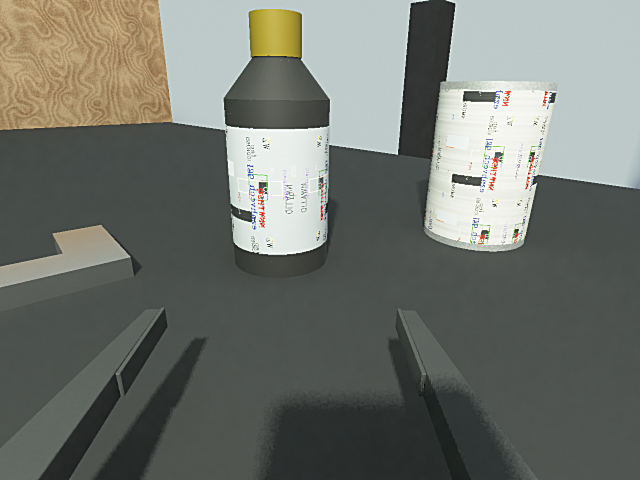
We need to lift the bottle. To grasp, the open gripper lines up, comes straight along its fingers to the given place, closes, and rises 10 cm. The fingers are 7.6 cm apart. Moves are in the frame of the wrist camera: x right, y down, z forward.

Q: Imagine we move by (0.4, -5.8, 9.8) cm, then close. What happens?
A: A finger hits the bottle on the way in.

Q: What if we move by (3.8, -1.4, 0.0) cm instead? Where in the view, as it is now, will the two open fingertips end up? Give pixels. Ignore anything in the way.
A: (282, 273) and (510, 275)

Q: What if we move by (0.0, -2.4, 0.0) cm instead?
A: (166, 243) and (396, 245)
